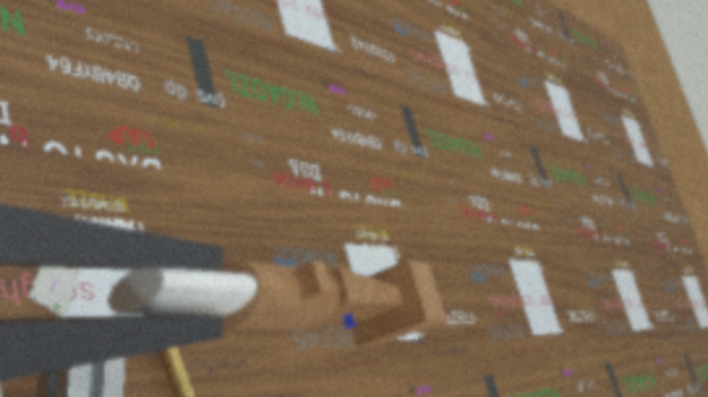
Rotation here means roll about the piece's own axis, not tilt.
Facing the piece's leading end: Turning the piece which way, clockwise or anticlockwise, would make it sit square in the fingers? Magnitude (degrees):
Anticlockwise, 20 degrees
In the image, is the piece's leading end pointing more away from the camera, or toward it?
Away
